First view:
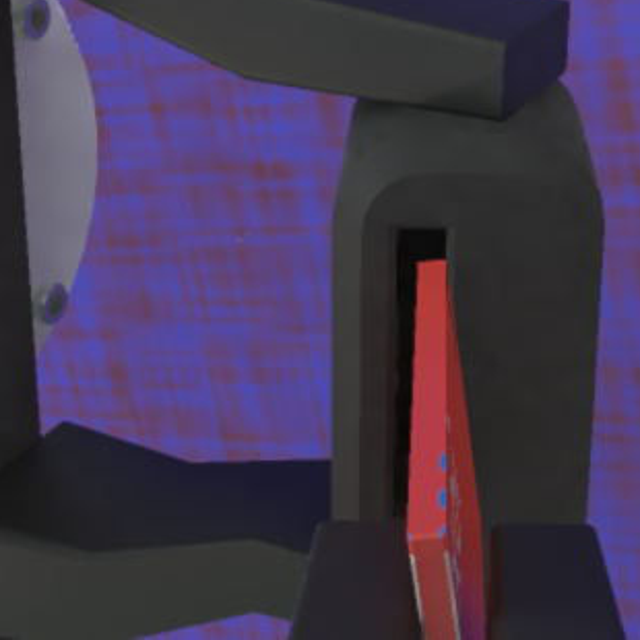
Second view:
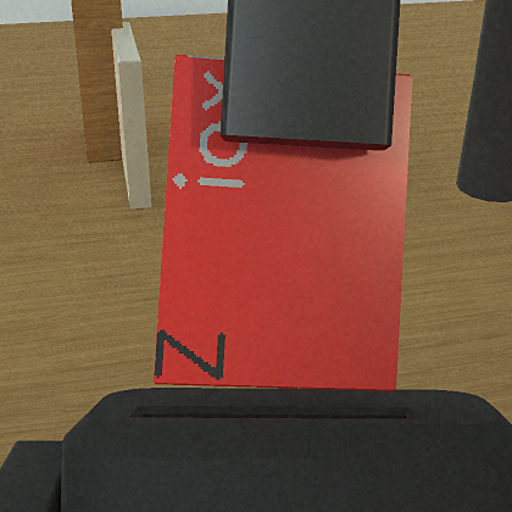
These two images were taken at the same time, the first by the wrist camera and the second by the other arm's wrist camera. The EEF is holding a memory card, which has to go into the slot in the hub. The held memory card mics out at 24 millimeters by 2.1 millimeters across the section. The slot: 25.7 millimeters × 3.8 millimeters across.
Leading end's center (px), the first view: [450, 397]
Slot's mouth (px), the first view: [418, 381]
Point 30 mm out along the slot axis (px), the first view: [408, 636]
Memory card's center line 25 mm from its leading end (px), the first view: [451, 622]
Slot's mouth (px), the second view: [274, 412]
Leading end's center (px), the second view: [276, 386]
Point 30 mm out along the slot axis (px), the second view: [277, 101]
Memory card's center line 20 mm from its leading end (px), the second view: [287, 184]
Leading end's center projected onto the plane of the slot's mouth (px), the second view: [275, 406]
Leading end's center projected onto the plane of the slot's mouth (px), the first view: [450, 384]
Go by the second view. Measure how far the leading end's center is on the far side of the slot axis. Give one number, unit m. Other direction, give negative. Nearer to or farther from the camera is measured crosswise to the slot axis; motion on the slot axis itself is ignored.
0.0025
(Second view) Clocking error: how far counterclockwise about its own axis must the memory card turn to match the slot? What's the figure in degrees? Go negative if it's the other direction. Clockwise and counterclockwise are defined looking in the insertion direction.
-8.0
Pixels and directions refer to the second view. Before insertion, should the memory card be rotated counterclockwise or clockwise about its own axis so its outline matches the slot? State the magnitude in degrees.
Clockwise, 8.0°
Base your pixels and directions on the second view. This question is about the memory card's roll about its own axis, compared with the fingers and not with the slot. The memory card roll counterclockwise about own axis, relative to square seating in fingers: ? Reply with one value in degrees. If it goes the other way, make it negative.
8.0
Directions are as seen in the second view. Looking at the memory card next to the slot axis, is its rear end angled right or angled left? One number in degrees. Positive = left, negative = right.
-2.8
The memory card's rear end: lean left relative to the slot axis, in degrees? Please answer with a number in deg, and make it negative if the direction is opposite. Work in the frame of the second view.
-2.8
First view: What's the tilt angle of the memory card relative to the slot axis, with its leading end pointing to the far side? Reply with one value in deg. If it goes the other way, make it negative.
-2.8
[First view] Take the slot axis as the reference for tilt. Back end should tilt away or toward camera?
toward
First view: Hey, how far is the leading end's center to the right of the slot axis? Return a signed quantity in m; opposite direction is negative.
0.0025
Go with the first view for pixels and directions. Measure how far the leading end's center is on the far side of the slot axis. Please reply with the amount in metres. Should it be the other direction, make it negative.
0.0002
